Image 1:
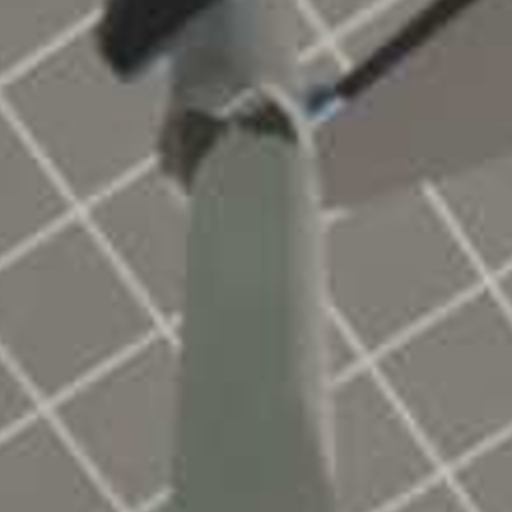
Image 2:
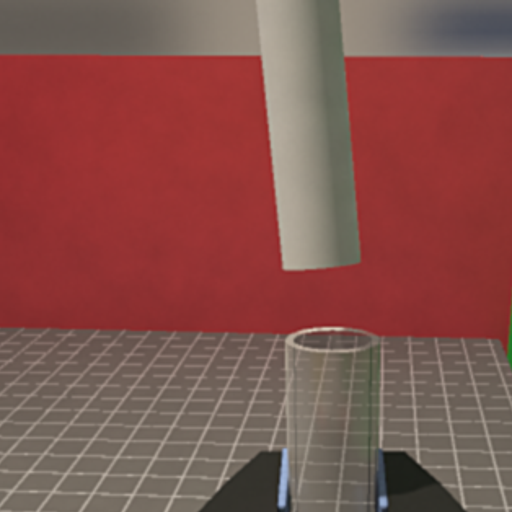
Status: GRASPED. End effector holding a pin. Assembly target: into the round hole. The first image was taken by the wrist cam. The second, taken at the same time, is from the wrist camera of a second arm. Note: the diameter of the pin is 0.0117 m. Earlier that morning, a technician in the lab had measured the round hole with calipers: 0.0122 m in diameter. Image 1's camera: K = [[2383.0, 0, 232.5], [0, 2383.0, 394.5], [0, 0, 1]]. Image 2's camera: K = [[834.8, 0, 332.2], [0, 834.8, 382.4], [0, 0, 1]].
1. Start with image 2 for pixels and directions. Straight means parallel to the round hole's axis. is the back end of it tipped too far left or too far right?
left

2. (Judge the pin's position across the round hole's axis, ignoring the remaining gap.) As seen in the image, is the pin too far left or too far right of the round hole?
Too far left

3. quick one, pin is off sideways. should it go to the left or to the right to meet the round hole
to the right

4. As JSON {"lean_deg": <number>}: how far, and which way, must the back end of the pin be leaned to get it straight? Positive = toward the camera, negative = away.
{"lean_deg": 6}

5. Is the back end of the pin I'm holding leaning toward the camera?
No.

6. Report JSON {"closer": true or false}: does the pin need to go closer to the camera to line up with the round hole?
{"closer": false}

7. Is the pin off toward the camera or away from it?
toward
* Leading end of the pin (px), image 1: x=255, y=194
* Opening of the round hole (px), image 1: x=235, y=151
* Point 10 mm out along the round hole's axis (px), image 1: x=237, y=181
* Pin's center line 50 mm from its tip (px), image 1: x=253, y=482
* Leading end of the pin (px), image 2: x=322, y=265
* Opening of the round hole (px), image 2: x=332, y=339
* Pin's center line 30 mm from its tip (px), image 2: x=302, y=54
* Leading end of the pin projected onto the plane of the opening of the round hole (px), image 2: x=322, y=340
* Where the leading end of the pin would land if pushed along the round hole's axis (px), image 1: x=252, y=159

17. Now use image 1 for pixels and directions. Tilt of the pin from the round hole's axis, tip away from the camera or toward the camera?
Toward

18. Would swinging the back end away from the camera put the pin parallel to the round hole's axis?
No
